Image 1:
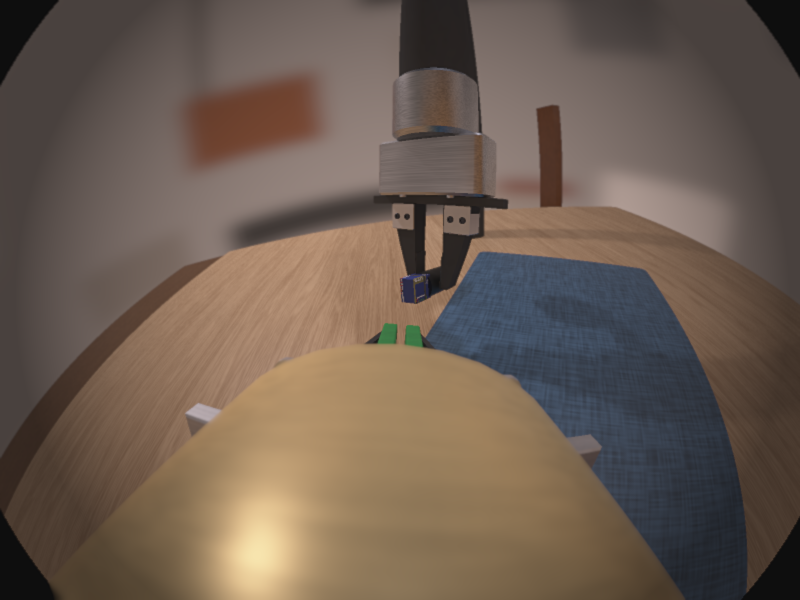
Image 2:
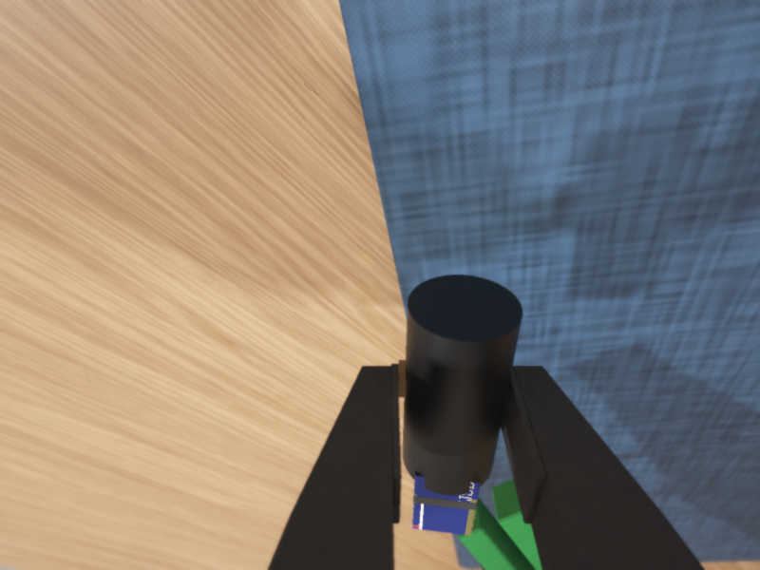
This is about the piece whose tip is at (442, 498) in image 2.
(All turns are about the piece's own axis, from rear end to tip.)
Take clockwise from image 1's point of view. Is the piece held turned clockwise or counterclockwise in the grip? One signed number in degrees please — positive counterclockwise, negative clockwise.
7

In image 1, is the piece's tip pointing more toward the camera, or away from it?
Toward

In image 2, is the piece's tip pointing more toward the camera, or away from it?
Away
